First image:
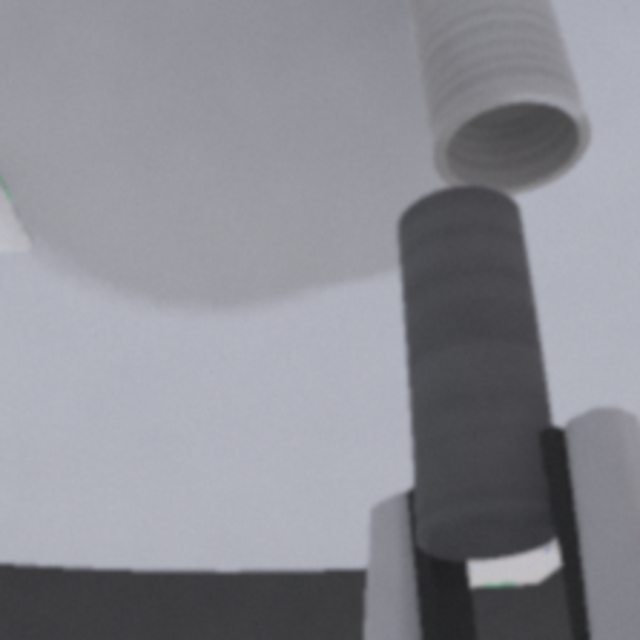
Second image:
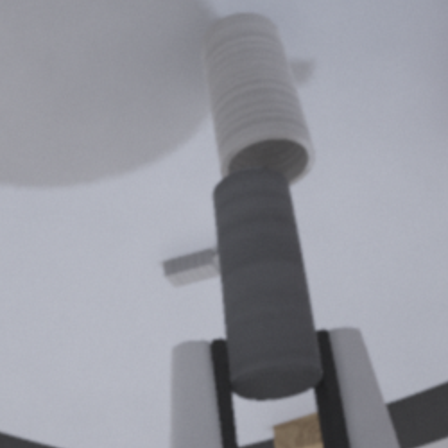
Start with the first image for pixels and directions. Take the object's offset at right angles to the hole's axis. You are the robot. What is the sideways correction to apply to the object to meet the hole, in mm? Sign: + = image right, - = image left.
+8.1 mm
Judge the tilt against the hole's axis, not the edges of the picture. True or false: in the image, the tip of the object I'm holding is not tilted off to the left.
True
